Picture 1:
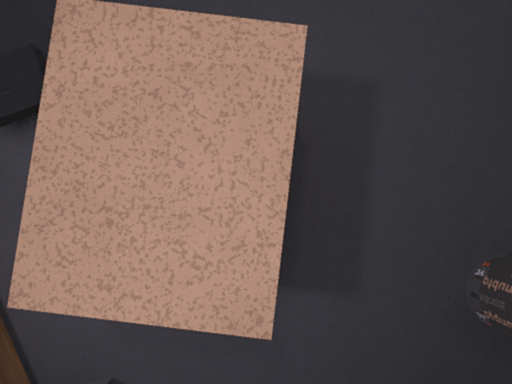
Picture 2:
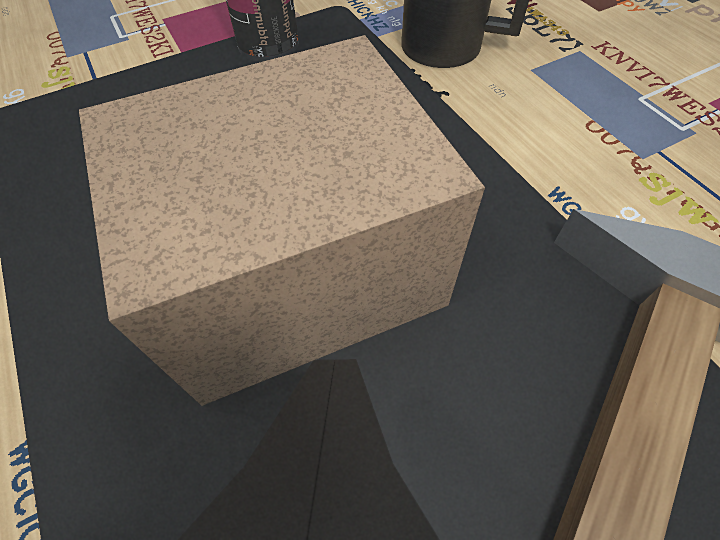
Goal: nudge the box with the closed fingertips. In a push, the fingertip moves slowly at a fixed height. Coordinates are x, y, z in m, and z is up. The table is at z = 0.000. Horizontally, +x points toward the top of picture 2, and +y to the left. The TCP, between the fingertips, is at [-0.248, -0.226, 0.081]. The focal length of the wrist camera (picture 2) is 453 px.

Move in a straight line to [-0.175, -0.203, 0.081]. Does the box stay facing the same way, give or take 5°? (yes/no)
yes
